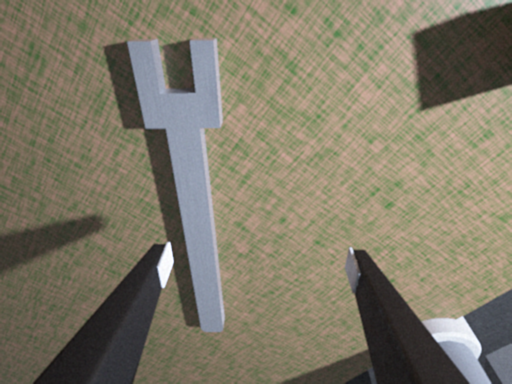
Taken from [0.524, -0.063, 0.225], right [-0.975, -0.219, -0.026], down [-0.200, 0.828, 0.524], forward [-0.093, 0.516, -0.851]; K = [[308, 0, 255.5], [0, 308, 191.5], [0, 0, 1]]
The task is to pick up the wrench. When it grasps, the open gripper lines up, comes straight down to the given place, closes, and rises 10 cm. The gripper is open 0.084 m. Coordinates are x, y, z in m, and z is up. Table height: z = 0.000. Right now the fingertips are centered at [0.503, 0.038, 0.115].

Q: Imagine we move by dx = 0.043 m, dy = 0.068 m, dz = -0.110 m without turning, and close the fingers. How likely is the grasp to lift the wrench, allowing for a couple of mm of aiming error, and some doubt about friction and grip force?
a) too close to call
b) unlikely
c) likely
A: c

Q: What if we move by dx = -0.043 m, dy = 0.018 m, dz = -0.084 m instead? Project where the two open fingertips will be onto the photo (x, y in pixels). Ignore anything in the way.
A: [255, 203] and [367, 206]

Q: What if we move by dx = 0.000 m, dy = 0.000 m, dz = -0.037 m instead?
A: [187, 208] and [332, 212]

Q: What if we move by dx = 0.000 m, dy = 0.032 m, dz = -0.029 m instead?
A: [179, 257] and [316, 261]

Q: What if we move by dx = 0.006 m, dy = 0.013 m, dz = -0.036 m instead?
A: [175, 225] and [315, 229]
